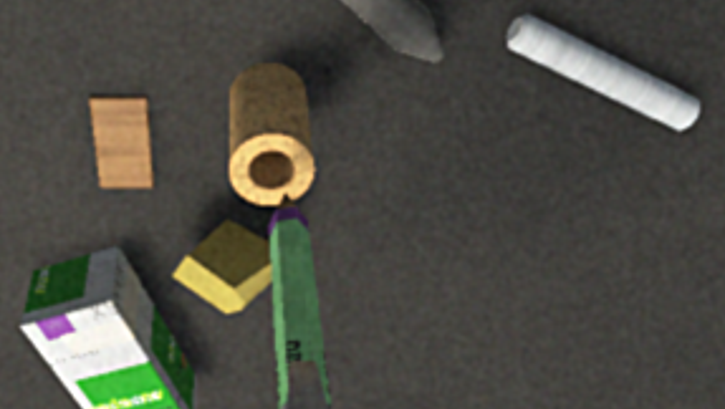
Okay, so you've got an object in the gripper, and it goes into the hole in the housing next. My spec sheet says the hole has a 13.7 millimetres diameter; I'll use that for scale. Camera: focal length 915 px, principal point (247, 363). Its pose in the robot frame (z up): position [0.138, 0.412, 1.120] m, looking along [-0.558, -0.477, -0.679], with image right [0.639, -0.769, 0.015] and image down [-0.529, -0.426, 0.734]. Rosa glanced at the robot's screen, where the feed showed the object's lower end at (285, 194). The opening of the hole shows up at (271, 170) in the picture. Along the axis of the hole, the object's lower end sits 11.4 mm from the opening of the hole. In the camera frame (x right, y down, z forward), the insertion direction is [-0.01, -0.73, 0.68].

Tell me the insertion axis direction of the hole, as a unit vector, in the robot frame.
[0.00, 0.00, -1.00]

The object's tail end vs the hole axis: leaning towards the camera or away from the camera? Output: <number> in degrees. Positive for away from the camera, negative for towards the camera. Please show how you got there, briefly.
If it were straight, the object would be seen about 37° from end-on
It's seen about 26° from end-on
Its tail end leans 37 - 26 = 11° towards the camera, so its leading end points away from the camera
Answer: -11

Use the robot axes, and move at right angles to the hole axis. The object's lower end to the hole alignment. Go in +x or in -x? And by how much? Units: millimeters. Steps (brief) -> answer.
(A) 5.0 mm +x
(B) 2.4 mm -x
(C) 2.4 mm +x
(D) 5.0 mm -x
Move right ≈ -3.6 mm, along [0.70, -0.72, 0.00]
Move away from the camera ≈ -0.2 mm, along [-0.72, -0.70, 0.00]
x: -3.6 × 0.7 + -0.2 × -0.72 = -2.4 mm
Answer: B

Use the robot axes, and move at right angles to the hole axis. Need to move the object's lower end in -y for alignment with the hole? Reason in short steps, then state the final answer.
Move right ≈ -3.6 mm, along [0.70, -0.72, 0.00]
Move away from the camera ≈ -0.2 mm, along [-0.72, -0.70, 0.00]
y: -3.6 × -0.72 + -0.2 × -0.7 = 2.7 mm
Answer: No

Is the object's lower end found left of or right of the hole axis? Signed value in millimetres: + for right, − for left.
3.6

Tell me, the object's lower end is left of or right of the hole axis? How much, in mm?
Right, 3.6 mm

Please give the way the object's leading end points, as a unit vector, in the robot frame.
[-0.14, -0.12, -0.98]

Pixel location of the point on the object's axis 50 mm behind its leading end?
(294, 287)

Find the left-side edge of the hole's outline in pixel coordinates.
(248, 172)

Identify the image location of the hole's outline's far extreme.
(273, 189)

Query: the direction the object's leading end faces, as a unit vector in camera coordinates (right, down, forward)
[-0.01, -0.60, 0.80]

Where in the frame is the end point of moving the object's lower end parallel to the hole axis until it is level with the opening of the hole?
(284, 170)

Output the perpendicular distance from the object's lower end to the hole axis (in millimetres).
3.6 mm
